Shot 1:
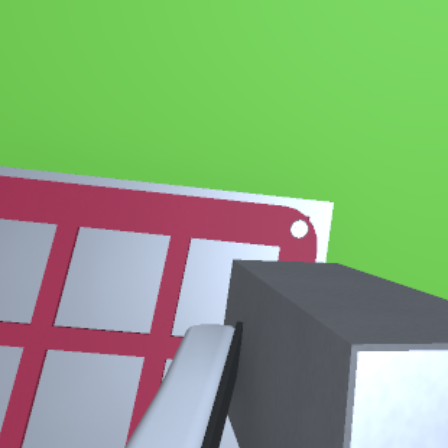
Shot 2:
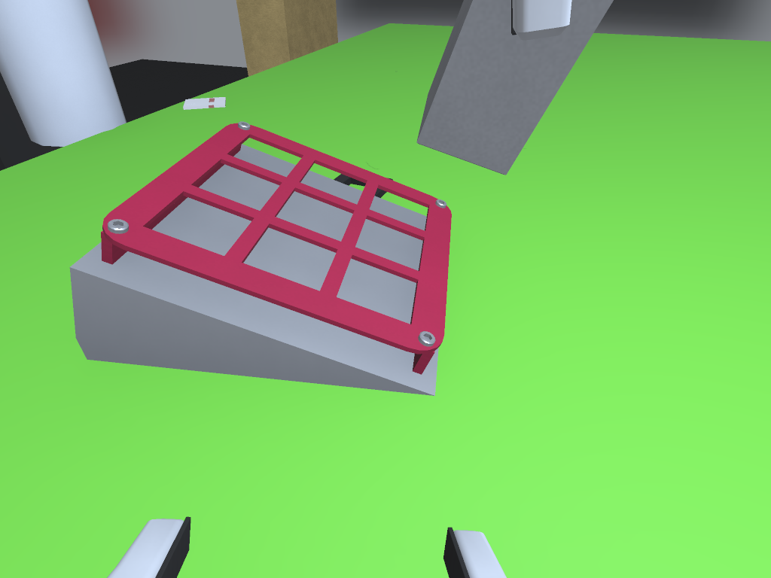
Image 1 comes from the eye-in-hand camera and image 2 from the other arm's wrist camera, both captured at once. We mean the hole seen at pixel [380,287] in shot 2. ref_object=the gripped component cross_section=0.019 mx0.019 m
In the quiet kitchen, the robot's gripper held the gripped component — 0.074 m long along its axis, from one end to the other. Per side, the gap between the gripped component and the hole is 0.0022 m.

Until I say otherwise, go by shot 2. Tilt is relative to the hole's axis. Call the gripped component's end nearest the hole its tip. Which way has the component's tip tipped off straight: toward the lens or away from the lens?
Away from the lens, by 14°.
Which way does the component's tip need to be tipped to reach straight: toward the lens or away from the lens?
Toward the lens, by 14°.
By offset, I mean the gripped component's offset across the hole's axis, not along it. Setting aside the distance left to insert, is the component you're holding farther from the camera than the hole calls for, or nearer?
Nearer
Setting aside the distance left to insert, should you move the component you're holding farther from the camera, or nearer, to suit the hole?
Farther
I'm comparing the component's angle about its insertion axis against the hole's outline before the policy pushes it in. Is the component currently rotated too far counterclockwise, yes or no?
Yes.
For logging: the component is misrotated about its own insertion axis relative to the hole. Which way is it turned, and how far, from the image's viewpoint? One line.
counterclockwise 3 degrees
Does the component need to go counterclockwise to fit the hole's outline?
No
